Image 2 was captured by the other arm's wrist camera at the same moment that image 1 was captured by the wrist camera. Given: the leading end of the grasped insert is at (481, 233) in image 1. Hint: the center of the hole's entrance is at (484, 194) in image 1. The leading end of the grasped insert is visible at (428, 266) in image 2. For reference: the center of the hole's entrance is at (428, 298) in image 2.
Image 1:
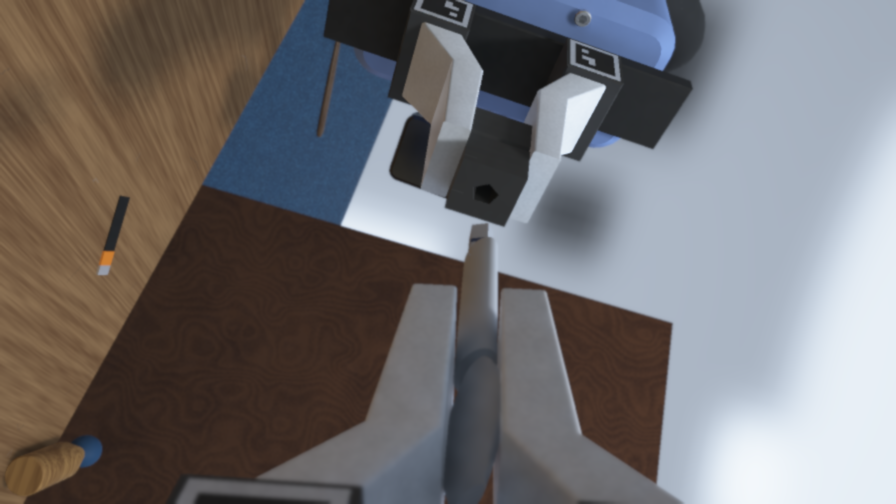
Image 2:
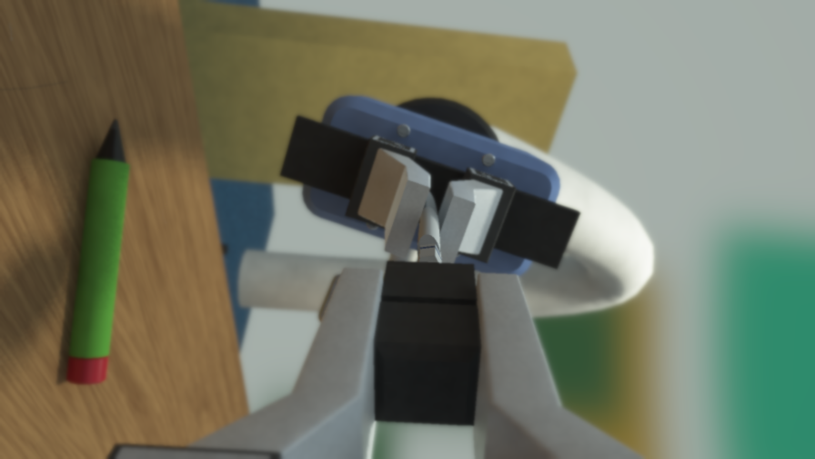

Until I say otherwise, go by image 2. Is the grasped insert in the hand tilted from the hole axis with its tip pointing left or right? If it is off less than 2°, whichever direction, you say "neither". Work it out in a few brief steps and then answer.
Tip at (428, 266)
50 mm back along its center line: (429, 218)
If it were straight, that would be at (432, 175)
The difference has a component of 1.4 px left
At about 3.38 px/mm, that's 1.4 / 3.38 = 0.4 mm
Its back end leans asin(0.4 / 50) = 0° that way
Answer: neither
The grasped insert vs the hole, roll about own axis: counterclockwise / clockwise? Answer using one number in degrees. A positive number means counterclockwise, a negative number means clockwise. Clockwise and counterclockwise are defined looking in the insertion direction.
-9
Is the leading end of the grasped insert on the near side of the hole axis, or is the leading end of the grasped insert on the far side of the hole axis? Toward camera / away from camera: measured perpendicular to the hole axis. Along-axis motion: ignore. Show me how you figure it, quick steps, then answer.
Tip at (428, 266), hole at (428, 298)
Gap along the axis ≈ 18.4 mm
Pushed straight in, it lands at (426, 318)
Its miss has a component of 19.5 px to the far side
Scale that way ≈ 4.4 px/mm
Offset = 19.5 / 4.4 = 4.4 mm
Answer: Far side
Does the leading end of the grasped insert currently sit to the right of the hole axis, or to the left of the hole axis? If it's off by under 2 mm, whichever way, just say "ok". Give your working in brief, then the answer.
Tip at (428, 266), hole at (428, 298)
Gap along the axis ≈ 18.4 mm
Pushed straight in, it lands at (426, 318)
Its miss has a component of 1.5 px left
Scale that way ≈ 5.39 px/mm
Offset = 1.5 / 5.39 = 0.3 mm
Answer: ok
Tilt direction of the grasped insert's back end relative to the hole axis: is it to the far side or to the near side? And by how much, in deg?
Far side, 15°
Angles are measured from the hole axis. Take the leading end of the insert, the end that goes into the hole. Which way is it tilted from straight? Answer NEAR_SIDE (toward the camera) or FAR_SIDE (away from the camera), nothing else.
NEAR_SIDE
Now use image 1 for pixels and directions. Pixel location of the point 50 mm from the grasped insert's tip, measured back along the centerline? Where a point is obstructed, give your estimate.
(473, 396)
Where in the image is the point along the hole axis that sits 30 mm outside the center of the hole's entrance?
(470, 286)
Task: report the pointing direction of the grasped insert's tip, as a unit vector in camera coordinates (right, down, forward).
[0.07, -0.49, 0.87]
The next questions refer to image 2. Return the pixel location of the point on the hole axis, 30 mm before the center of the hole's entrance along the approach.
(431, 223)
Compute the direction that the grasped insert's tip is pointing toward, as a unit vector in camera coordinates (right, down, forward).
[-0.04, 0.22, -0.97]
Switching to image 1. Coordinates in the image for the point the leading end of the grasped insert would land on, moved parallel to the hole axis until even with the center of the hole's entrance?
(489, 179)
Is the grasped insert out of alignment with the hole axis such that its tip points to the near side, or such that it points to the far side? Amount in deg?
Far side, 15°
